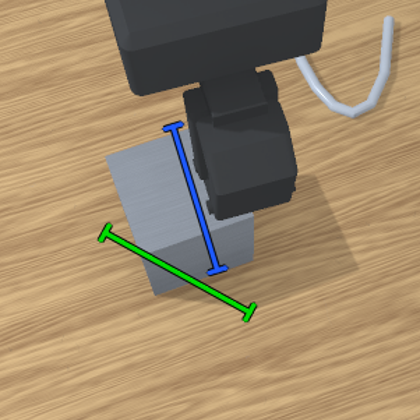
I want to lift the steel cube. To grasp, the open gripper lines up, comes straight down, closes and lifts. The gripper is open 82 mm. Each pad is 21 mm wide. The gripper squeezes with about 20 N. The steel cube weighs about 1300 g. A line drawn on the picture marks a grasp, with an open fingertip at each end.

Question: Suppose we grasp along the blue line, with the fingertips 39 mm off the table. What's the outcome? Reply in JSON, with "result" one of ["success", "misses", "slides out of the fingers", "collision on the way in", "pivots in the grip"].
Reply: {"result": "success"}
